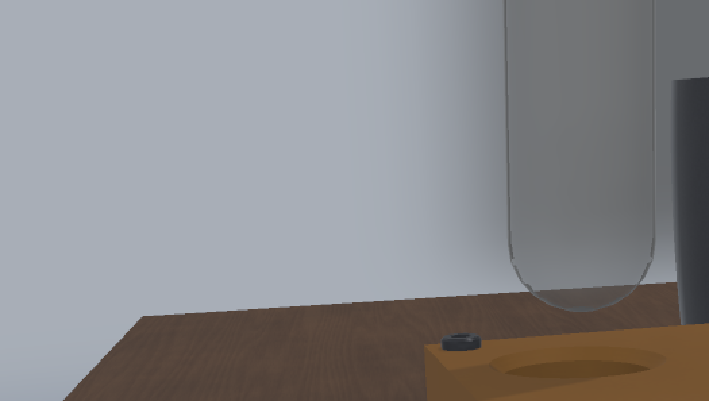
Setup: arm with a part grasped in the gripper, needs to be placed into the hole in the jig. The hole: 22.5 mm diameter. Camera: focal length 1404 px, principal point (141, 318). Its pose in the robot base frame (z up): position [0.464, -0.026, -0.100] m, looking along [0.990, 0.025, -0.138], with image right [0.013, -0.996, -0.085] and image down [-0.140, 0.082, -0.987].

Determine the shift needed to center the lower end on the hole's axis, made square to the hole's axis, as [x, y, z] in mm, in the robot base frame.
[2.6, 0.4, 0.0]

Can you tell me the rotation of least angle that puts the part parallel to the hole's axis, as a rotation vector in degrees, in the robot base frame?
[-1, 2, 0]

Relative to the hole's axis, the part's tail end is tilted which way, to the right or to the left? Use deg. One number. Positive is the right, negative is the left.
2

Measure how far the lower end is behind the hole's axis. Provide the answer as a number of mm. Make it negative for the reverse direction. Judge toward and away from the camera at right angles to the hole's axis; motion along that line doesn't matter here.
-2.4

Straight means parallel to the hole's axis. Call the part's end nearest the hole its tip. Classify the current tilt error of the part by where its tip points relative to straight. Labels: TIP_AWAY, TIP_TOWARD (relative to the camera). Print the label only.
TIP_AWAY

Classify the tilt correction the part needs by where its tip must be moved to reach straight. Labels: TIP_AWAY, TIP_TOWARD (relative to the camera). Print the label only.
TIP_TOWARD

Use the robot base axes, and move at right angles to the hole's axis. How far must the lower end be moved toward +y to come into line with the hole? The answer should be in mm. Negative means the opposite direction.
0.4
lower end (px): (581, 309)
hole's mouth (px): (575, 361)
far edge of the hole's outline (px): (575, 348)
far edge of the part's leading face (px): (581, 306)
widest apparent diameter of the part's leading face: 29 px
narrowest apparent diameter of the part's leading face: 5 px
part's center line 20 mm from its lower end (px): (580, 178)
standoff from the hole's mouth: 8.6 mm
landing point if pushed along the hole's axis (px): (583, 364)
